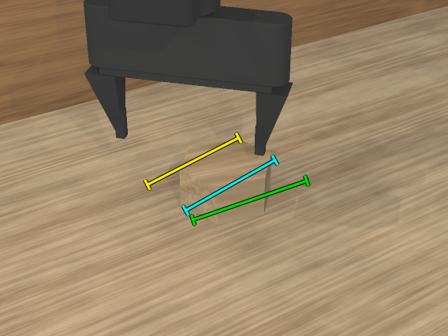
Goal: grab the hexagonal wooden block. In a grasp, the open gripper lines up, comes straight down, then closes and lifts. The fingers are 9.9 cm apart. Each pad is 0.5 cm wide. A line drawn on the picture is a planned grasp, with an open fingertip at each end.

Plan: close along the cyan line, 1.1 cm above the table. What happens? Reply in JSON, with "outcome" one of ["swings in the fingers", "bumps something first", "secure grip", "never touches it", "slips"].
{"outcome": "secure grip"}
